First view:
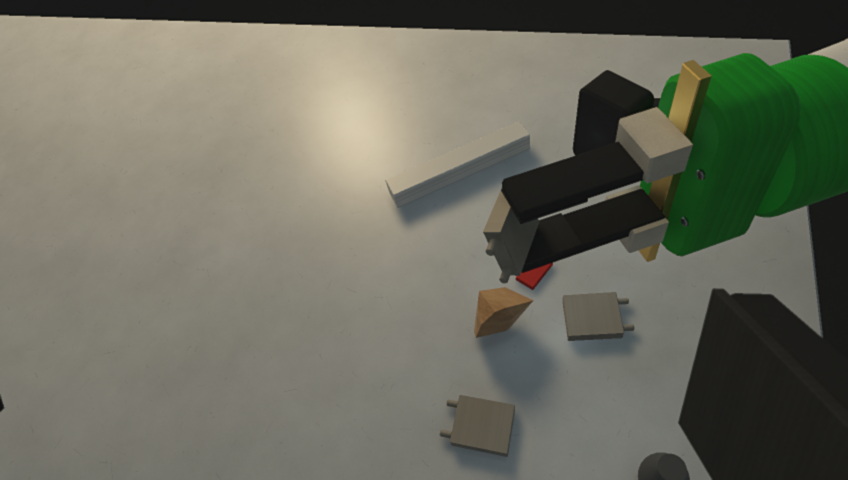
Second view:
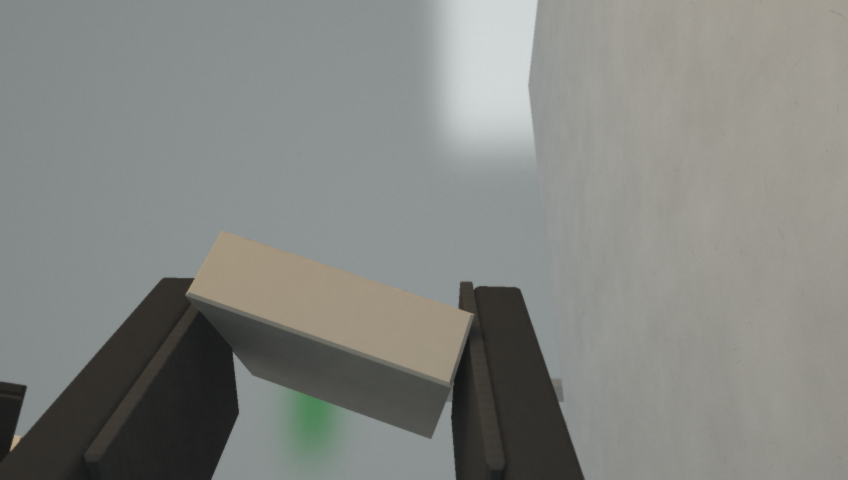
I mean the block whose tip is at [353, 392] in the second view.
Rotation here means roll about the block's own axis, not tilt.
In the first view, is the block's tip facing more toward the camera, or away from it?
Toward
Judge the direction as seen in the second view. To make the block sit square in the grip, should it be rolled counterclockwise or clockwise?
Counterclockwise
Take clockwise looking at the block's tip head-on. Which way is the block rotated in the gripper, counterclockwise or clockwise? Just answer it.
Counterclockwise
